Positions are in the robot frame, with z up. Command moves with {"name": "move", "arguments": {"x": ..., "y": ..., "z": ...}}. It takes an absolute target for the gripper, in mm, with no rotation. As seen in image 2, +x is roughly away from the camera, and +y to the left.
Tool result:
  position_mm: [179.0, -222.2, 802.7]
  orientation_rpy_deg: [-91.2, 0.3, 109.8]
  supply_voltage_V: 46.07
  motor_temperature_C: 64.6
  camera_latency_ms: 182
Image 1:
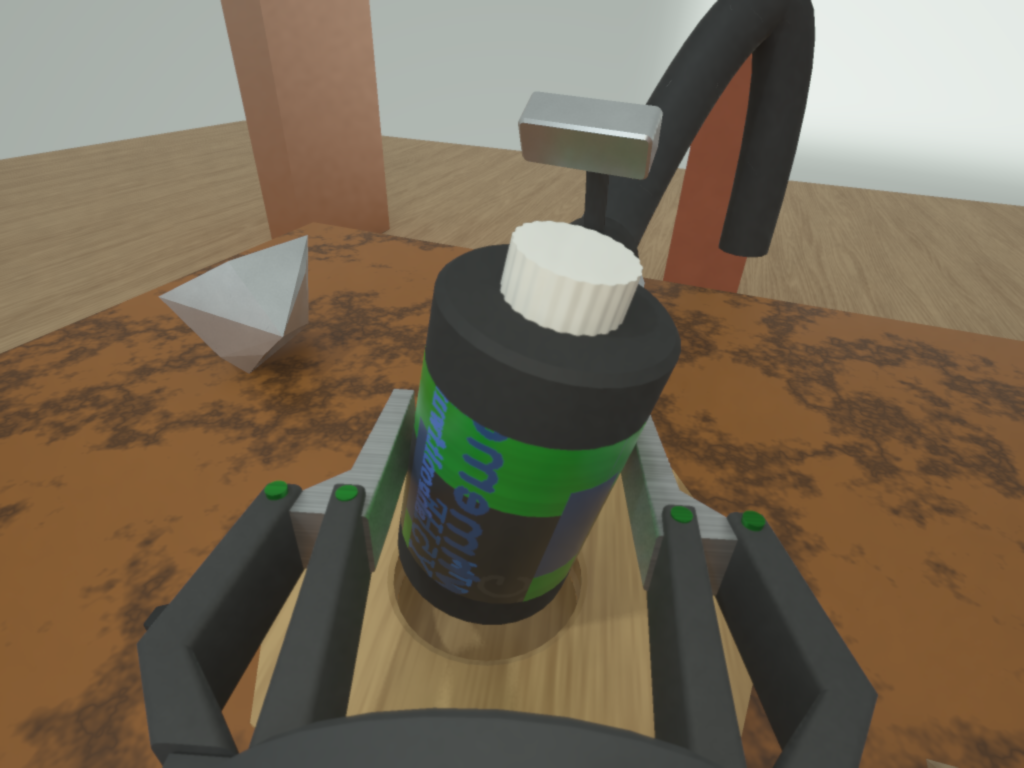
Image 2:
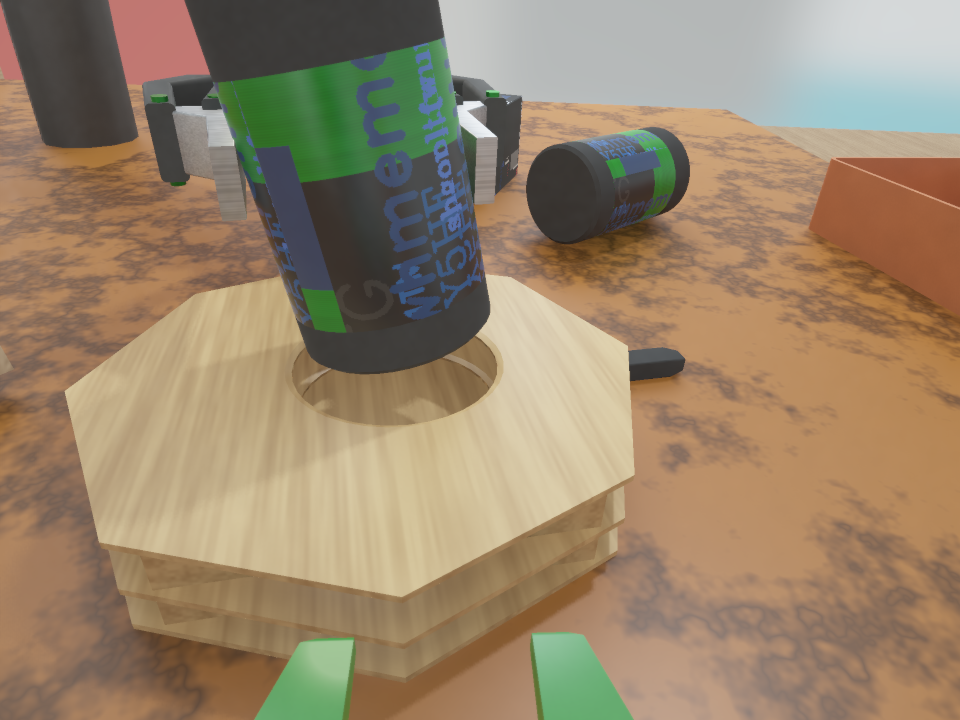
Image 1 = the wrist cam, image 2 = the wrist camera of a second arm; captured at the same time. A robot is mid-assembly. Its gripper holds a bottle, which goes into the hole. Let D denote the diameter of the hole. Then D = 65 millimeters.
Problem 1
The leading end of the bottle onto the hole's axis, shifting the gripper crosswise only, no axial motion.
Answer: {"name": "move", "arguments": {"x": 178.5, "y": -220.7, "z": 802.7}}

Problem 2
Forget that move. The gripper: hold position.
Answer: {"name": "move", "arguments": {"x": 179.0, "y": -222.2, "z": 802.7}}
